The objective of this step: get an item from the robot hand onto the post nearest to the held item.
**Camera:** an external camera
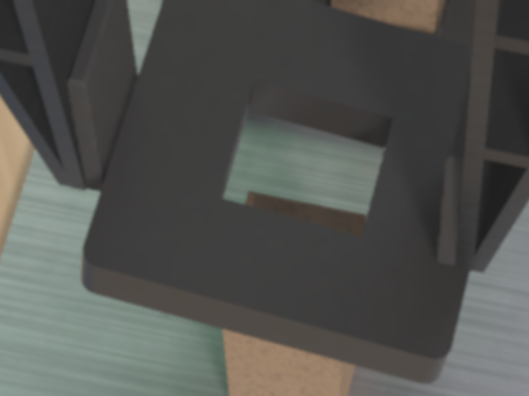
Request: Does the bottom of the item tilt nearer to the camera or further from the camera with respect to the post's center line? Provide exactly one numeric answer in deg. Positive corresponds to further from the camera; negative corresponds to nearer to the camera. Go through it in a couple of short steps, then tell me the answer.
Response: Bottom at (300, 187)
10 mm back along its center line: (310, 142)
If it were straight, that would be at (299, 143)
The difference has a component of 0.8 px further from the camera
At about 7.19 px/mm, that's 0.8 / 7.19 = 0.1 mm
Its back end leans asin(0.1 / 10) = 1° that way, so its bottom points nearer to the camera
Answer: -1
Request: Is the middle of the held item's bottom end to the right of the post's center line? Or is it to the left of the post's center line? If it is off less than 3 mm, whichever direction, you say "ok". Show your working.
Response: Bottom at (300, 187), post at (293, 249)
Gap along the axis ≈ 8.4 mm
Pushed straight on, it lands at (301, 221)
Its miss has a component of 8.8 px to the right
Scale that way ≈ 7.89 px/mm
Offset = 8.8 / 7.89 = 1.1 mm
Answer: ok
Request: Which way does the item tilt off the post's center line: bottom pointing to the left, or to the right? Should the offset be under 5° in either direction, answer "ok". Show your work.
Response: Bottom at (300, 187)
10 mm back along its center line: (310, 142)
If it were straight, that would be at (299, 143)
The difference has a component of 11.4 px to the right
At about 8.38 px/mm, that's 11.4 / 8.38 = 1.4 mm
Its back end leans asin(1.4 / 10) = 8° that way, so its bottom points to the left
Answer: Left
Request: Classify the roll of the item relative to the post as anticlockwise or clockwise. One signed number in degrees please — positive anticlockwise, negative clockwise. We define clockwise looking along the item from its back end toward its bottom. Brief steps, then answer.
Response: Across its bottom, its midline runs from (125, 138) to (474, 235)
Matched to the post, that would run from (124, 139) to (474, 234)
So it's rolled about 0°
Answer: 0
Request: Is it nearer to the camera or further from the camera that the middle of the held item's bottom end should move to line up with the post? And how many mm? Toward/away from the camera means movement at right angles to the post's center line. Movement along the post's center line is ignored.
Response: 4.0 mm nearer
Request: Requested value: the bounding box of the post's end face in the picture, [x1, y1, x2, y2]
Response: [231, 195, 355, 304]
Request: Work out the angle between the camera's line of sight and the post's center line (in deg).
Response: 30
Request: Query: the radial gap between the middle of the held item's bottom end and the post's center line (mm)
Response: 4.1
